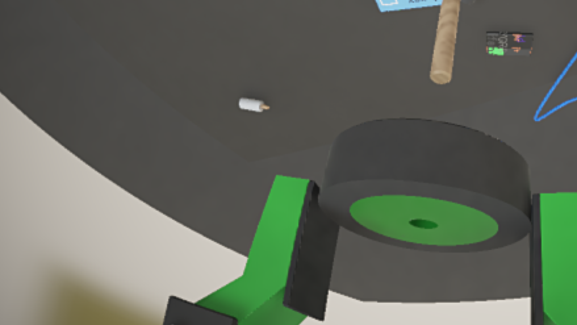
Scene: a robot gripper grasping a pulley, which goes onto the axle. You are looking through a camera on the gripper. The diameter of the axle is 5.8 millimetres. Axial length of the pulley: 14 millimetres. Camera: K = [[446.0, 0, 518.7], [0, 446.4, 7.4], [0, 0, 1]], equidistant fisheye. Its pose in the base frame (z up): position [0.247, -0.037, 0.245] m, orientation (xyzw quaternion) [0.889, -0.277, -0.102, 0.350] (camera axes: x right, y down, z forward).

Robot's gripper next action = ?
It's lined up and straight, so push it straight on.

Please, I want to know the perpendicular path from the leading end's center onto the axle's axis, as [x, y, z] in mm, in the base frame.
[-0.1, -0.1, 0.0]

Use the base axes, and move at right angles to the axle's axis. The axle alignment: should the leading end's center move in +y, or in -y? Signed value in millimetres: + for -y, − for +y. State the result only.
0

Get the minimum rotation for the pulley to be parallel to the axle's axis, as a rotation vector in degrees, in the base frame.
[0, 1, 0]

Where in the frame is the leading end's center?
[429, 169]

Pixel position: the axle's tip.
[440, 78]

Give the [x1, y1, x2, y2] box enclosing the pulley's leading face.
[331, 116, 529, 206]

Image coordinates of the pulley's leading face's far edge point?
[425, 204]

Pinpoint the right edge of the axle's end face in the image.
[448, 79]

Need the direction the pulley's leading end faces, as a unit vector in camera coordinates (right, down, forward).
[-0.01, -0.68, 0.73]

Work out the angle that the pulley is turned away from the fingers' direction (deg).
0

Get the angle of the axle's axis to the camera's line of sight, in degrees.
53

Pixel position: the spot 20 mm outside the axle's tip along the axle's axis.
[432, 142]

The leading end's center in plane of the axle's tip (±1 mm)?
no

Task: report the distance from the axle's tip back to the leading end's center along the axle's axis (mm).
28

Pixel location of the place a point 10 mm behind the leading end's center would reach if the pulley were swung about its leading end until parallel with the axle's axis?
[425, 208]

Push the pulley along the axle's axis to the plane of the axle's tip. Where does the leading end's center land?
[440, 78]
